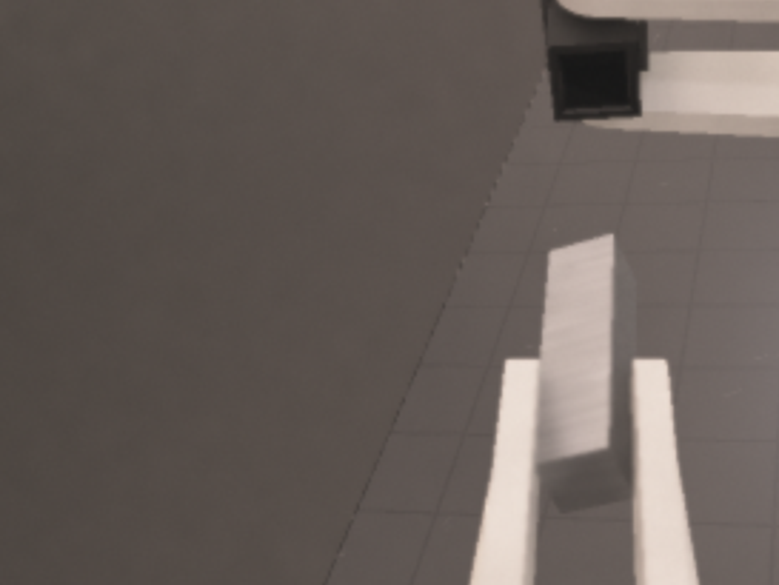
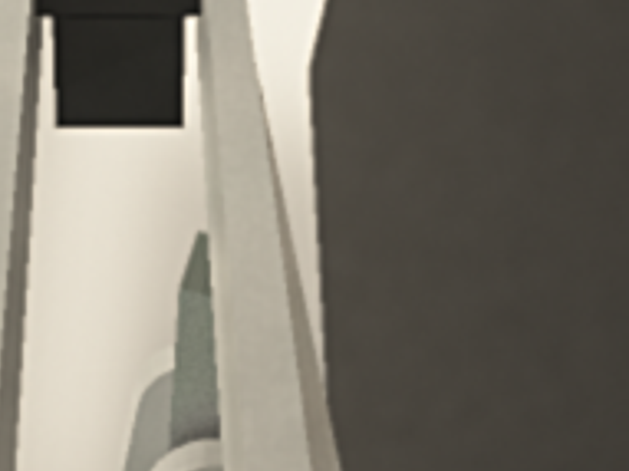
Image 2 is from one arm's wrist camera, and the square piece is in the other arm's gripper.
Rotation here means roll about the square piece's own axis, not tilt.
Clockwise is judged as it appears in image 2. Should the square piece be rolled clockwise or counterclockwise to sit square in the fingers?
counterclockwise
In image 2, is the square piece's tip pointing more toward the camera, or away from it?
toward
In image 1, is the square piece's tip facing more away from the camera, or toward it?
away
